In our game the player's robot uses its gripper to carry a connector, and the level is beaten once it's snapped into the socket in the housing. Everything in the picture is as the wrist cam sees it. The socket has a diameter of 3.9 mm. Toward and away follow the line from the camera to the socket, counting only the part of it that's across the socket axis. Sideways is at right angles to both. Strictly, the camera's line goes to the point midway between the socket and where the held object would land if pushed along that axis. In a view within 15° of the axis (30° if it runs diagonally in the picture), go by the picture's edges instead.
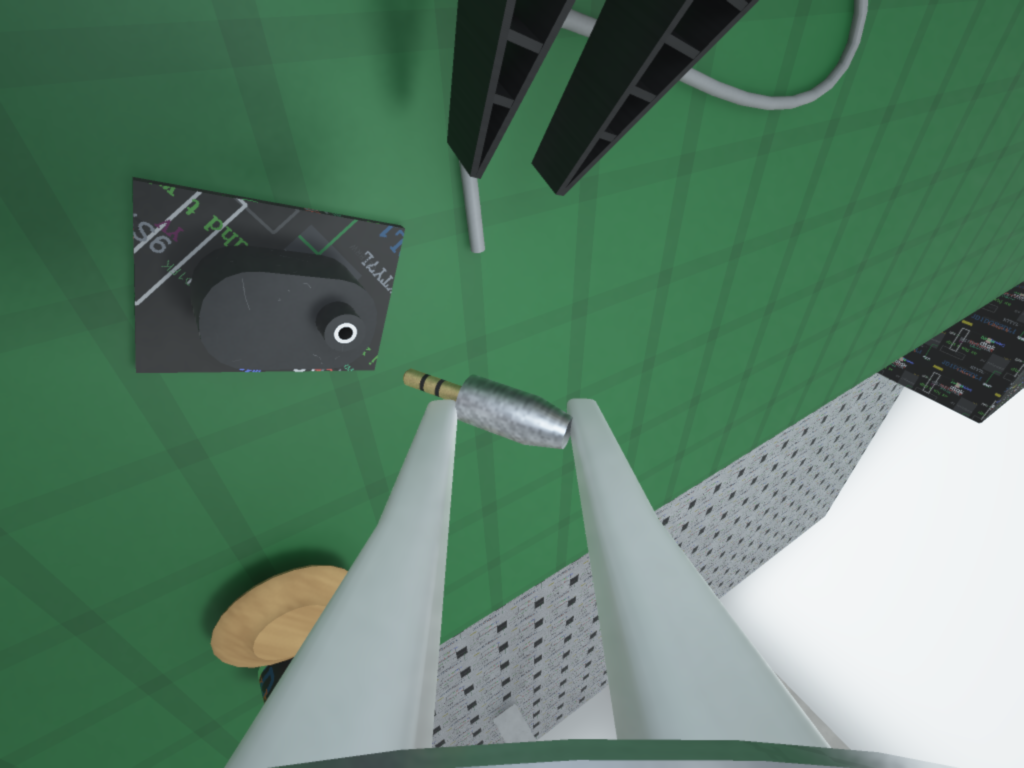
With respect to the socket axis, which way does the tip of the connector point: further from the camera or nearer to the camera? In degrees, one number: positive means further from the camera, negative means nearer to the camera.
-15
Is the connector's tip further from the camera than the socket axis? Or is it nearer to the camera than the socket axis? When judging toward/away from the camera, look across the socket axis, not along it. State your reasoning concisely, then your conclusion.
Tip at (406, 376), socket at (345, 333)
Gap along the axis ≈ 33.7 mm
Pushed straight in, it lands at (352, 305)
Its miss has a component of 19.3 px nearer to the camera
Scale that way ≈ 3.56 px/mm
Offset = 19.3 / 3.56 = 5.4 mm
So: nearer
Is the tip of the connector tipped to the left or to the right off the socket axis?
left
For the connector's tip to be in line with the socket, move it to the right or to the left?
left
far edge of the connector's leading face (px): (408, 379)
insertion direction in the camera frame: [-0.54, -0.52, 0.66]
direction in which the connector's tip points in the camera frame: [-0.90, -0.30, 0.31]
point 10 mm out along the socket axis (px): (358, 352)
